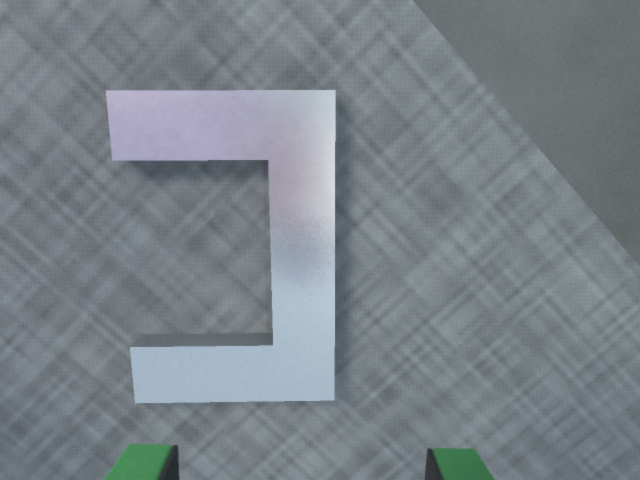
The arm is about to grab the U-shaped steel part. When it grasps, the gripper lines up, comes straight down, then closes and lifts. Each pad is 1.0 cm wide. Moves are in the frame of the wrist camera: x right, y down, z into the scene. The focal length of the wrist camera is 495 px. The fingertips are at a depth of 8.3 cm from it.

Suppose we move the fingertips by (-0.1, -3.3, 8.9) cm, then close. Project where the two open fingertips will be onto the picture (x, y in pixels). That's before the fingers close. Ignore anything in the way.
(249, 255) and (368, 258)

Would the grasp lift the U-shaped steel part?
No
